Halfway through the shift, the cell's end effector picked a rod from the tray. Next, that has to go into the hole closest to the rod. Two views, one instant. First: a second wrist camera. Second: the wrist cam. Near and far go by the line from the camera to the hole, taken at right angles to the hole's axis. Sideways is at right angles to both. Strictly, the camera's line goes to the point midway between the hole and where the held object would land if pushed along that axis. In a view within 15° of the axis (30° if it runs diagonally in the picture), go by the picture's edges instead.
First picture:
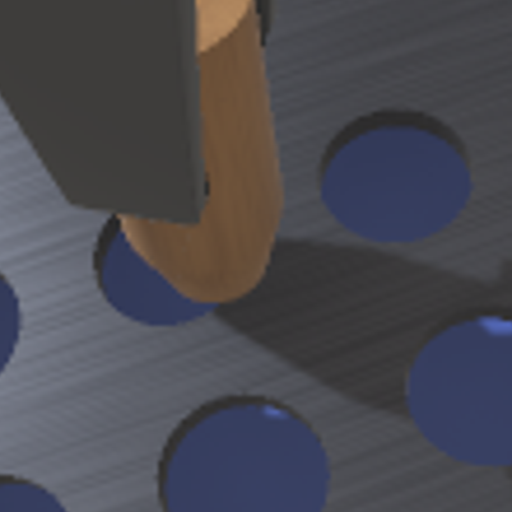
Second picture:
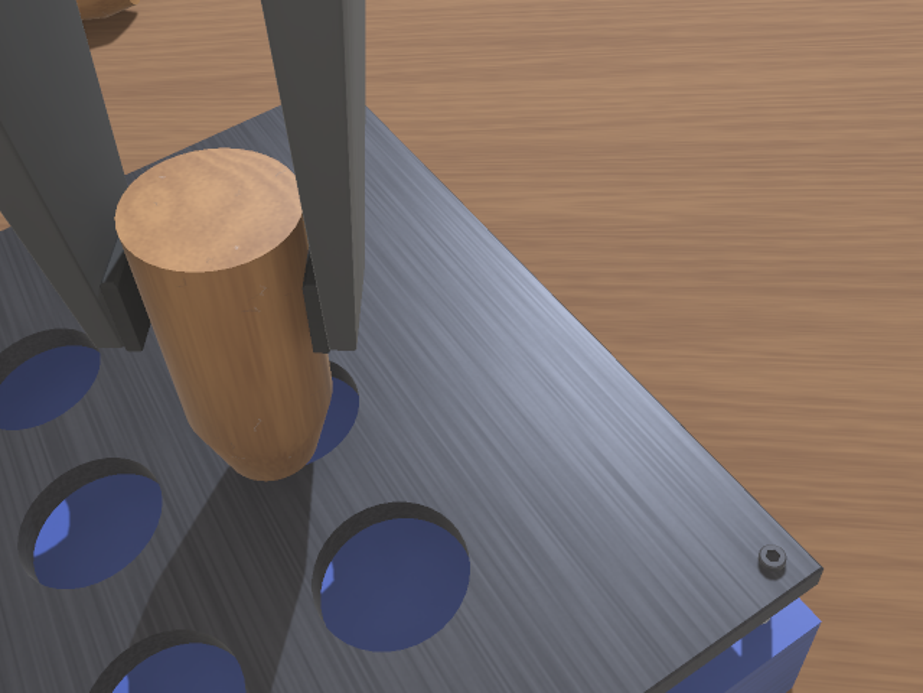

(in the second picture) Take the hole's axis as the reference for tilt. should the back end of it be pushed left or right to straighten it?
left

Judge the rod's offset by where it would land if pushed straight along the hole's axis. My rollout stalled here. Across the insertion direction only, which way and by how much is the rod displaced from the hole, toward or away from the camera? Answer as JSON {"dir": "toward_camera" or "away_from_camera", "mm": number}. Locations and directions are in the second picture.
{"dir": "toward_camera", "mm": 7.7}

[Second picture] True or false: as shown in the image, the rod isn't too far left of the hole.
False
